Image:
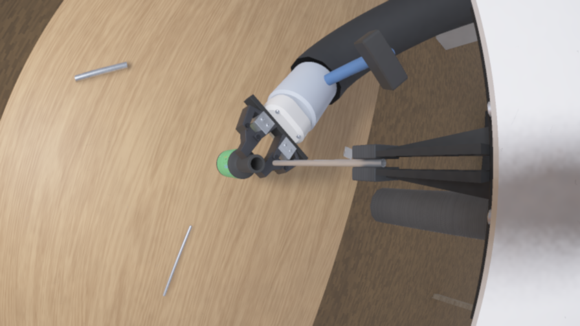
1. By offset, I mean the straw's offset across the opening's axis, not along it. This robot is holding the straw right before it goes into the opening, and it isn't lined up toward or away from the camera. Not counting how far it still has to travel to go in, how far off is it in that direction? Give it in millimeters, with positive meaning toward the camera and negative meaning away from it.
-5.9 mm

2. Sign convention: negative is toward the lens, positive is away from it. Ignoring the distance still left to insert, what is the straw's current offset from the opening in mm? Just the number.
5.9

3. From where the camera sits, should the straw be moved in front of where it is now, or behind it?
in front
